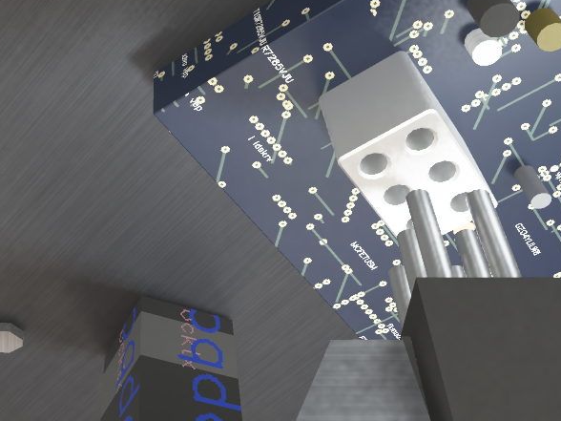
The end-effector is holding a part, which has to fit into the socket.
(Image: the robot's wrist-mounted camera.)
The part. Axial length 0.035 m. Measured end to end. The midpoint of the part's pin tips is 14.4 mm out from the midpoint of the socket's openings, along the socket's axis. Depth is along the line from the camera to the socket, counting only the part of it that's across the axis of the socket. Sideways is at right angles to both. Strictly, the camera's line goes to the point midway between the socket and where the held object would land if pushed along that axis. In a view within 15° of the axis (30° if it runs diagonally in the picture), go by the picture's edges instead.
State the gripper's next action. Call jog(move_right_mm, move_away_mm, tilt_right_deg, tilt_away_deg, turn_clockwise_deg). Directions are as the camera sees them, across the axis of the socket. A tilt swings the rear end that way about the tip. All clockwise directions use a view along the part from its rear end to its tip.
jog(0.7, 4.1, 5, -4, -35)
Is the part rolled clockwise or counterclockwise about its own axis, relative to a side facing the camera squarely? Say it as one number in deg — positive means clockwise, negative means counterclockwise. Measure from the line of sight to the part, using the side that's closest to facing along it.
20.8
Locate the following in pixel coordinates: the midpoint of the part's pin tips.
[436, 236]
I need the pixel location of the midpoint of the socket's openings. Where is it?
[420, 185]
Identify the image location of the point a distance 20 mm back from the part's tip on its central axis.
[476, 368]
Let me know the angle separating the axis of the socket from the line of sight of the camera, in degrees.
44.7°
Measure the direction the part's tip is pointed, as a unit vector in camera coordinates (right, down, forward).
[0.00, -0.61, 0.79]
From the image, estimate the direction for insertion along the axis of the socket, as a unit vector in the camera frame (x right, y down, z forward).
[-0.05, -0.53, 0.85]
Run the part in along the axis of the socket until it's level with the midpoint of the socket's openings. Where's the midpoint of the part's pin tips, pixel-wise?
[408, 169]
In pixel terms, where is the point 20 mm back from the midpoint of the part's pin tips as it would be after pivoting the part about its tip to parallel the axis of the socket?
[488, 358]
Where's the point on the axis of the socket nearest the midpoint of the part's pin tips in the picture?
[449, 253]
